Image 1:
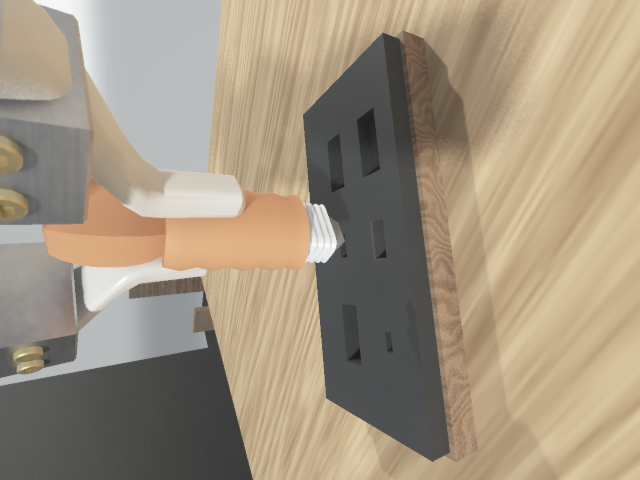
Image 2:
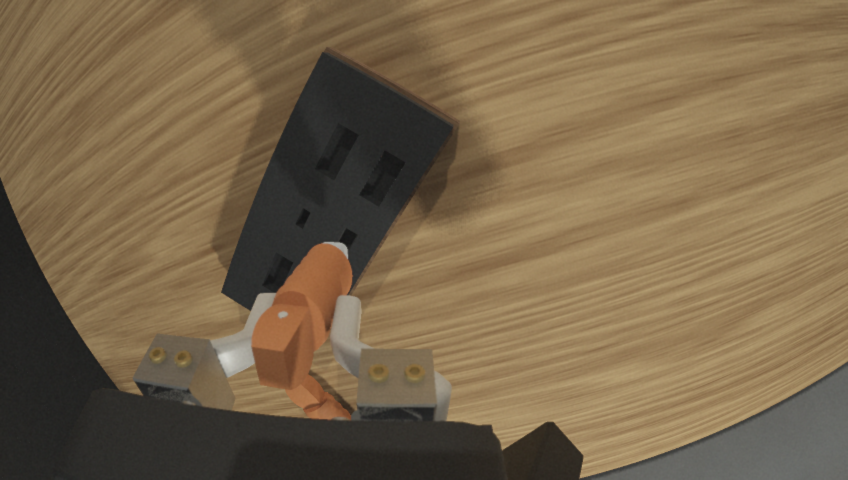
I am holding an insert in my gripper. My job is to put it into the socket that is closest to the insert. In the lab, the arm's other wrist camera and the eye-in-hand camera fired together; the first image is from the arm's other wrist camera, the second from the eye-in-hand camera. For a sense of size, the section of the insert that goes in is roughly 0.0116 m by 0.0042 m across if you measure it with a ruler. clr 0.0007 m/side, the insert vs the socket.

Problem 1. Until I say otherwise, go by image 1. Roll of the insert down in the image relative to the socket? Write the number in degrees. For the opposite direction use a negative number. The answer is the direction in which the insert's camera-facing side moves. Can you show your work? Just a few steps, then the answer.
Across its leading end, its midline runs from (336, 225) to (342, 243)
Matched to the socket, that would run from (339, 223) to (339, 245)
So it's rolled about 29° up in the image
=> -29
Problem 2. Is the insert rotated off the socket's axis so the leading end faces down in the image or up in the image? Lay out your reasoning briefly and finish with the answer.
Leading end at (339, 234)
50 mm back along its center line: (163, 224)
If it were straight, that would be at (163, 237)
The difference has a component of 13.8 px up in the image
At about 4.18 px/mm, that's 13.8 / 4.18 = 3.3 mm
Its rear end leans asin(3.3 / 50) = 4° that way, so its leading end points down in the image
=> down
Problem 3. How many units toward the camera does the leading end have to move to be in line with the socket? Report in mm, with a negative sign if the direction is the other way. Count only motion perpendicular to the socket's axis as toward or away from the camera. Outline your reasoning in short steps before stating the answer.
Image 1: leading end at (339, 234), socket at (378, 239)
Image 2: leading end at (338, 256), socket at (344, 243)
Let g be the gap along the axis, d the offset away from image 1's camera, and s the offset downward in image 1
s ≈ -2.0 mm
In image 1 it looks 11.9 mm out along the axis: 0.77 g + 0.64 d + 0.01 s = 11.9
In image 2 it looks 0.5 mm across the axis (right is positive): -1.0 d - 0.08 s = 0.5
Solving: g = 15.8 mm, d = -0.3 mm
=> -0.3
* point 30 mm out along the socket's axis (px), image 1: (298, 241)
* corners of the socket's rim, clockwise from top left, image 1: (370, 221), (381, 218), (385, 257), (374, 259)
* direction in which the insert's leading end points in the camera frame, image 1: [0.88, 0.05, 0.48]
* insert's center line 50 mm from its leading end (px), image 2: (297, 324)
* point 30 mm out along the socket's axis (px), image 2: (324, 276)
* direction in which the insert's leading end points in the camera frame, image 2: [0.05, -0.36, 0.93]
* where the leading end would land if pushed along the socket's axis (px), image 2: (348, 240)
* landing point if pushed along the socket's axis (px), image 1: (378, 233)
